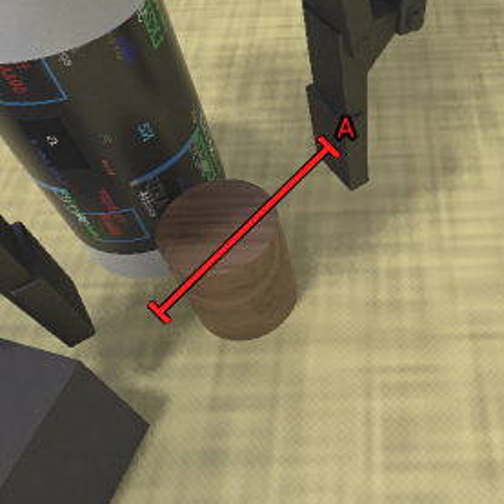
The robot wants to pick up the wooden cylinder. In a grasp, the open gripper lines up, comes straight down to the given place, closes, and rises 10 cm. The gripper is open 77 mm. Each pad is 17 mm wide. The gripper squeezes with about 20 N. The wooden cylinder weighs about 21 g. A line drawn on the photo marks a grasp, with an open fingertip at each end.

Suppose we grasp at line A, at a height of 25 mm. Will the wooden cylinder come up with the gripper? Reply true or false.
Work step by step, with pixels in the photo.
Open fingertips: [159, 312] and [328, 146]
Way in: clear.
The fingers overlap it by 14 mm from their tips.
Width at the pads: 33 mm
Once gripped, the pads press on it head-on.
Weight: about 21 g
Center of mass: [233, 262], 2 mm horizontally from the middle of where it's gripped
The pads can hold that.
Answer: true
